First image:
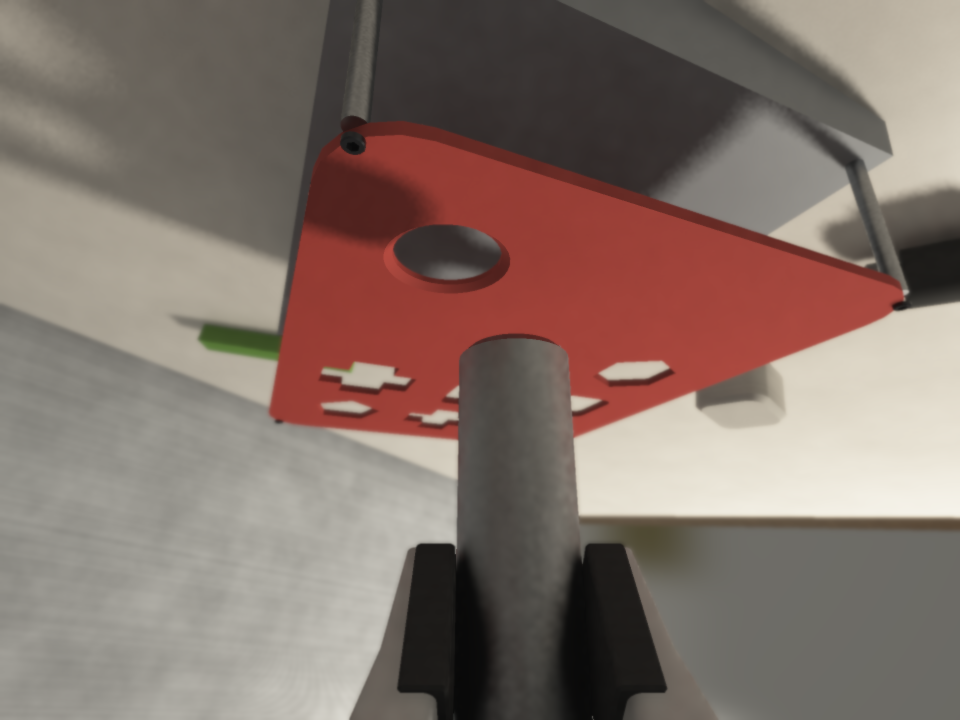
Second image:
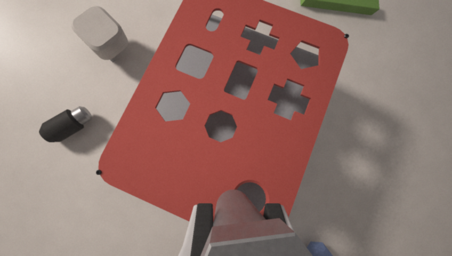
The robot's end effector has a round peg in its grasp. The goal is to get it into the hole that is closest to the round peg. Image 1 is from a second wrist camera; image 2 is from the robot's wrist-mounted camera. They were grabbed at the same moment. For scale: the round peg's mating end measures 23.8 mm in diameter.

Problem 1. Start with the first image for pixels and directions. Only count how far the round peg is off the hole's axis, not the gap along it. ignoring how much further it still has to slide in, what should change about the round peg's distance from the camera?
make it farther
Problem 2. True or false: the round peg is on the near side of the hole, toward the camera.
True
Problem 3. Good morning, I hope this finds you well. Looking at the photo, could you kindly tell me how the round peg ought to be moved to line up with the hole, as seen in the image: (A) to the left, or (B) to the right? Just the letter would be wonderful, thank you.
A
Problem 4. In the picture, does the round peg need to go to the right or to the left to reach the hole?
It needs to go to the left.
